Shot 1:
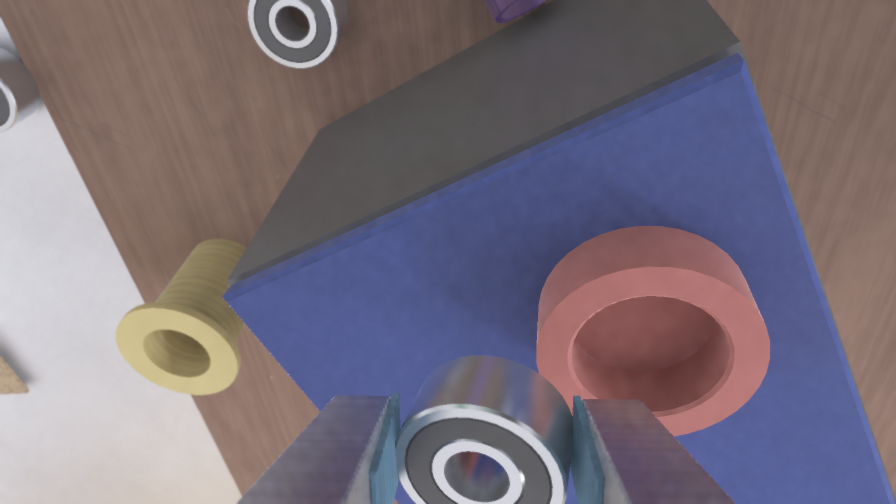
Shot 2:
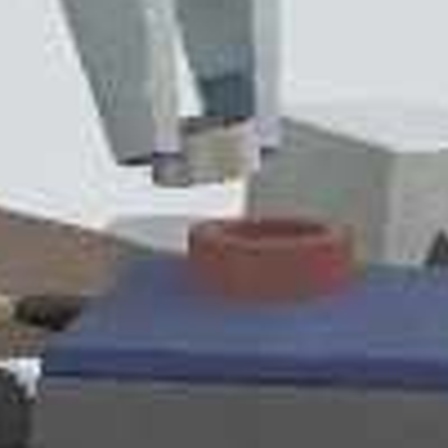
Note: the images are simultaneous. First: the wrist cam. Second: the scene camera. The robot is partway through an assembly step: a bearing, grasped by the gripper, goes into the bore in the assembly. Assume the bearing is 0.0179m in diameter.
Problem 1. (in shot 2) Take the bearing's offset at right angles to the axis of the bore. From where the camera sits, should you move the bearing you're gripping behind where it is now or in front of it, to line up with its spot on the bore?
Behind
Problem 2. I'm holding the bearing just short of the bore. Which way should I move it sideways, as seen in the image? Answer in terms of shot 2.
Right.
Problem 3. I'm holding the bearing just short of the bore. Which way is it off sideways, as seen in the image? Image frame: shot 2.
Left.
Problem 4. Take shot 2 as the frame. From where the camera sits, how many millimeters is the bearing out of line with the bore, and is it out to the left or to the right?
11 mm, to the left
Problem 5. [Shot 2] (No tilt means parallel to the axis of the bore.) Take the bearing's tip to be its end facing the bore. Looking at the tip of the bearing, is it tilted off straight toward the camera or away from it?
Away
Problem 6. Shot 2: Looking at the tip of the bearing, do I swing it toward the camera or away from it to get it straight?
Toward
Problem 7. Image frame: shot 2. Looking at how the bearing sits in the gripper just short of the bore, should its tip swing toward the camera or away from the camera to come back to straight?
Its tip should swing 2.0° toward the camera.
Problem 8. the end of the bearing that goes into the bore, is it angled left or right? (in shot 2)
right
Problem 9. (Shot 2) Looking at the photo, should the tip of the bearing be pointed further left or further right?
It should be pointed further left.
